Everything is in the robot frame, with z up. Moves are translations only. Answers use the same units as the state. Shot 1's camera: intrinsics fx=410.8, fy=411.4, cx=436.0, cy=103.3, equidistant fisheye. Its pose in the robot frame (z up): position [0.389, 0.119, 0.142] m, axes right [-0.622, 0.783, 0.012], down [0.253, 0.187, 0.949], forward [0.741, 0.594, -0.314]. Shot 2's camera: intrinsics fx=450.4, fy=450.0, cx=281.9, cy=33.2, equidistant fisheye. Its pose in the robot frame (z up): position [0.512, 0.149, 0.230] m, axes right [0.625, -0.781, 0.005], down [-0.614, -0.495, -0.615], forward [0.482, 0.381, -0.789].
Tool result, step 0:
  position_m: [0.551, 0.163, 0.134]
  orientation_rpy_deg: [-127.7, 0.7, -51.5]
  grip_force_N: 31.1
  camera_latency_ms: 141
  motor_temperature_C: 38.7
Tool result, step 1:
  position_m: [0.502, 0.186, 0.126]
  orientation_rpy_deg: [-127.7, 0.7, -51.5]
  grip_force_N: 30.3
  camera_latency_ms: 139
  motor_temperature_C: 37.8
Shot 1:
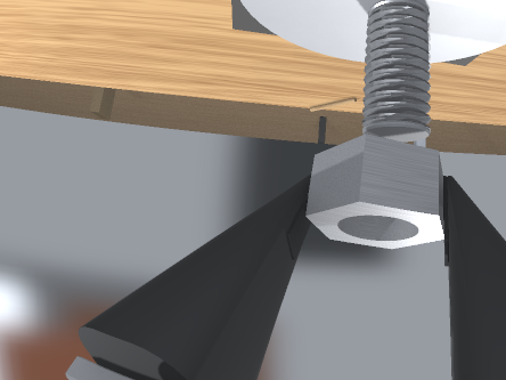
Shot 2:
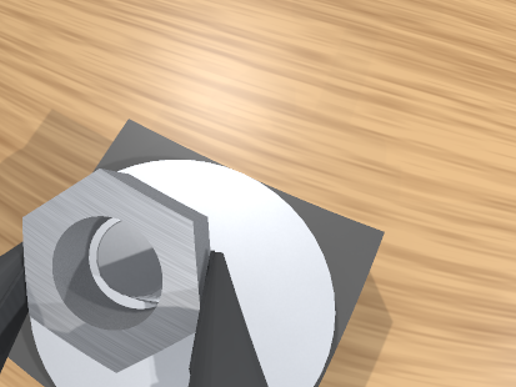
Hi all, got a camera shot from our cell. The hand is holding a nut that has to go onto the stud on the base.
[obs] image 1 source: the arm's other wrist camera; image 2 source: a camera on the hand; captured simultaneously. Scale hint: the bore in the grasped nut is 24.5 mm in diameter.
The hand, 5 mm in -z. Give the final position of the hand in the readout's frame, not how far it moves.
[0.502, 0.186, 0.121]

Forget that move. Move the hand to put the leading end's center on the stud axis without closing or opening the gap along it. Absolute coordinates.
[0.502, 0.191, 0.126]

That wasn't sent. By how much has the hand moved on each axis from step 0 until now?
[-0.049, 0.023, -0.008]
